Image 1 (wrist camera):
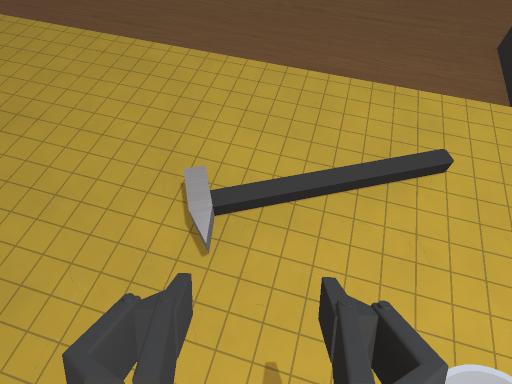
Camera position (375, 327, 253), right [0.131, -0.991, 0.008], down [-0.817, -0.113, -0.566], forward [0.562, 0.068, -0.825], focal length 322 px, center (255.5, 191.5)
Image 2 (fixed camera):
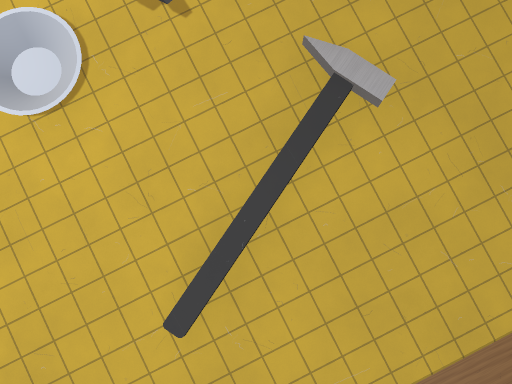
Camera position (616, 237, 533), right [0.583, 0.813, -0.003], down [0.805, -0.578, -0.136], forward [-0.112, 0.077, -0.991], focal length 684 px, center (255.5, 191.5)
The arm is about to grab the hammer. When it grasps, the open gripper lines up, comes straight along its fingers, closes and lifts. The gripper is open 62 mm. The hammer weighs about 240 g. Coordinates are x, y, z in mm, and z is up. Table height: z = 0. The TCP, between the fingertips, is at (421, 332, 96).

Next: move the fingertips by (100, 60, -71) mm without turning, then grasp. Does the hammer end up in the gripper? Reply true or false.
true

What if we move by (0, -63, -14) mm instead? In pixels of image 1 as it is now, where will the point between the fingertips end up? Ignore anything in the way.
(378, 321)

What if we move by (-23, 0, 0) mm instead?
(249, 347)
